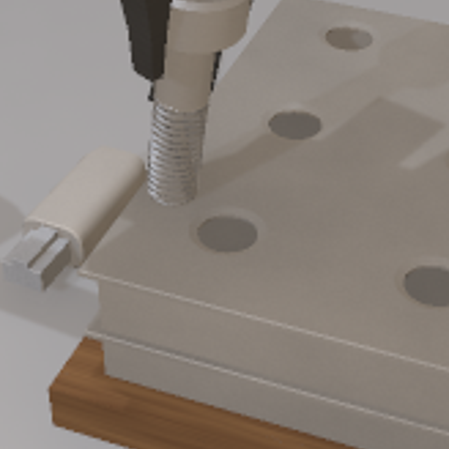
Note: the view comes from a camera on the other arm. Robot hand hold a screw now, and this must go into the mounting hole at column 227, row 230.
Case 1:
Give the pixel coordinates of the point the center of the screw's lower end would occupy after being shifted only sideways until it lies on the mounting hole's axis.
[227, 227]

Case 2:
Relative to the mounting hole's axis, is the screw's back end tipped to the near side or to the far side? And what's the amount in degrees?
6° to the near side

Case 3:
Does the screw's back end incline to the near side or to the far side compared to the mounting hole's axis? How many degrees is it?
6° to the near side

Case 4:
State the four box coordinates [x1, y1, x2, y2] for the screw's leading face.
[146, 172, 196, 206]

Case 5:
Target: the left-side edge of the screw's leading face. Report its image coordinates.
[146, 187]

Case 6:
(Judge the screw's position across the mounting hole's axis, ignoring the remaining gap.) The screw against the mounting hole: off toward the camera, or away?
away

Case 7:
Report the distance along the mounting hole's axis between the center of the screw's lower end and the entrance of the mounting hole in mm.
1 mm

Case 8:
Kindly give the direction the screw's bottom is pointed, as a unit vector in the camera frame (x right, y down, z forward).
[-0.13, 0.66, 0.74]

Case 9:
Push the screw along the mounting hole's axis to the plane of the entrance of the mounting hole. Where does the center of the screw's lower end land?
[171, 192]

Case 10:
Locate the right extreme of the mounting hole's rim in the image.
[258, 230]

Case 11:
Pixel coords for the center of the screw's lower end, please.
[171, 189]

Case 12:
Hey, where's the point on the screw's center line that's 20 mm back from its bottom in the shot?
[179, 120]

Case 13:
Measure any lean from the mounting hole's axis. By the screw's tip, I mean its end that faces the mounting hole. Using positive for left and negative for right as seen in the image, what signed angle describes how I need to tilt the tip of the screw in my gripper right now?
-6°

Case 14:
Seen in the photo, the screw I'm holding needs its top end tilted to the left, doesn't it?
Yes
